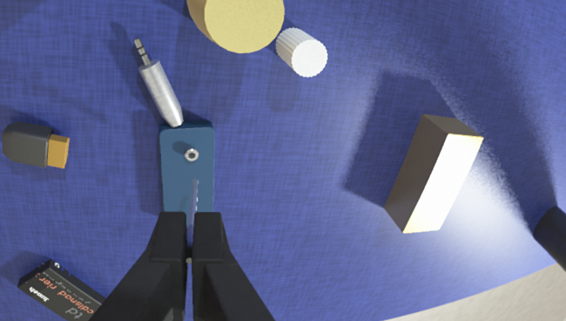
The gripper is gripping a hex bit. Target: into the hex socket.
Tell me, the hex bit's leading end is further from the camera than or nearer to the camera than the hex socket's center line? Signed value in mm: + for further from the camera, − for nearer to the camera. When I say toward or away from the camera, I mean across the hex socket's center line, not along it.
+6.6

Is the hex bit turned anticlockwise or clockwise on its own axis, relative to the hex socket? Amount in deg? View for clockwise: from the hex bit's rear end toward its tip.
Unclear from this view: somewhere between 26° clockwise and 18° anticlockwise. I'd look again from closer, or from another side.

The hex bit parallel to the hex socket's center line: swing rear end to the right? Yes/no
Yes

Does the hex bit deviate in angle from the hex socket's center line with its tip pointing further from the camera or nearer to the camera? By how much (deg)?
Further, 10°

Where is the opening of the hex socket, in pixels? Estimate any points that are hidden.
(191,155)

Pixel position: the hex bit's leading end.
(195,181)

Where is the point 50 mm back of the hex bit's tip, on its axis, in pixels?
(191,240)

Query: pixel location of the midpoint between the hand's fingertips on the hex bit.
(190,242)

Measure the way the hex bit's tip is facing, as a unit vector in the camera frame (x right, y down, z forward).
[0.00, -0.28, 0.96]

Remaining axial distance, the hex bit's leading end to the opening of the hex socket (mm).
12.8 mm

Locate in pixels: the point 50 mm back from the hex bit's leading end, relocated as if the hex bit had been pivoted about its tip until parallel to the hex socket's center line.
(209,255)

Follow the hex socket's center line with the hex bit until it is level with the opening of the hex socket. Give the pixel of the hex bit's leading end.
(192,166)
